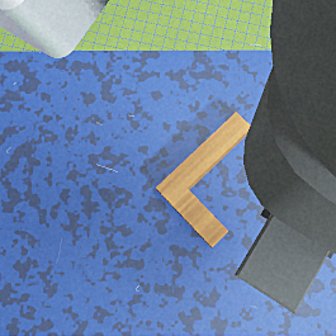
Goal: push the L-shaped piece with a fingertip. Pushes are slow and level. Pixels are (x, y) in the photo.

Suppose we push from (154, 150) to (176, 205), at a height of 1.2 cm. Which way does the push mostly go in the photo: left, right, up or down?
down

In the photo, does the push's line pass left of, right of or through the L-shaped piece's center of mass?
Left of it

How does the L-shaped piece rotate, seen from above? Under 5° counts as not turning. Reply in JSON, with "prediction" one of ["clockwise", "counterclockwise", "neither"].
{"prediction": "counterclockwise"}
